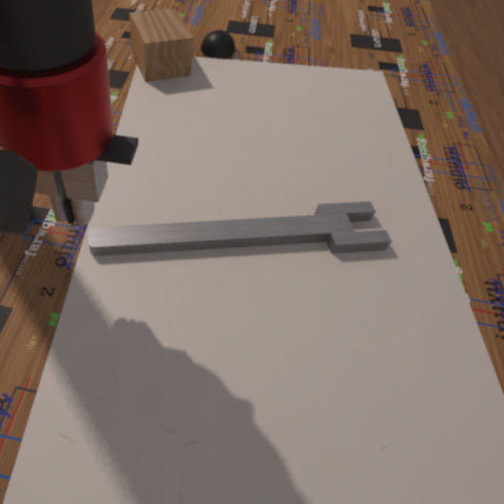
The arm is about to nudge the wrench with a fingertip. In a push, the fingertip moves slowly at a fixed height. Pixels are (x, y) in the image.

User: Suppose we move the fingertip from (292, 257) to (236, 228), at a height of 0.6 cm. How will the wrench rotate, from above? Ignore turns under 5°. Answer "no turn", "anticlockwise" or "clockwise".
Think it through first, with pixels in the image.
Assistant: In the image, it goes mostly left.
The center of mass is at (250, 232).
The push's line passes through the center of mass.
Pushing left, through the center of mass, slides it with almost no turn.
Answer: no turn
